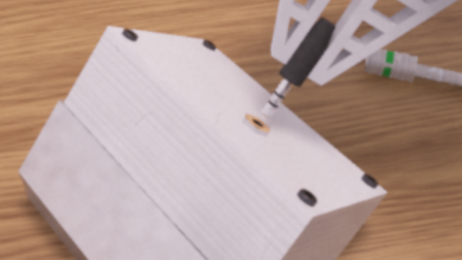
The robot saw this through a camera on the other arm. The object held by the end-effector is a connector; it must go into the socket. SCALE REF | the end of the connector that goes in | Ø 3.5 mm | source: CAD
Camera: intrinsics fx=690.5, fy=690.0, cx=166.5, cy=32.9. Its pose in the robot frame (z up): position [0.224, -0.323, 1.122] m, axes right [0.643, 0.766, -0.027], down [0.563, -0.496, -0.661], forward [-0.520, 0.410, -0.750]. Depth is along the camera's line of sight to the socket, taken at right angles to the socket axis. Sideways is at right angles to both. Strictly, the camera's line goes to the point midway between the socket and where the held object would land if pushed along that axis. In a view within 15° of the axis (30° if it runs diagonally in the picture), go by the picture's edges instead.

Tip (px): [265, 115]
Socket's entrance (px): [257, 123]
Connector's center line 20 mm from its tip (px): [300, 63]
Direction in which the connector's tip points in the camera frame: [-0.50, 0.83, 0.27]
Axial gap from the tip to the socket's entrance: 0.0028 m
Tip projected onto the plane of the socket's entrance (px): [260, 122]
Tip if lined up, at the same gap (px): [262, 116]

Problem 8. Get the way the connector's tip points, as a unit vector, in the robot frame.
[0.01, -0.68, -0.73]

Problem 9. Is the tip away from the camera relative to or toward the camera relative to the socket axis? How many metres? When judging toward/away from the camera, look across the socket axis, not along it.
0.0025 m away

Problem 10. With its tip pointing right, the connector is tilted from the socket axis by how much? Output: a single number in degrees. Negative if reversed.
0

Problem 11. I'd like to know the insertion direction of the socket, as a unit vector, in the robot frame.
[0.00, -0.68, -0.74]
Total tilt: 0°
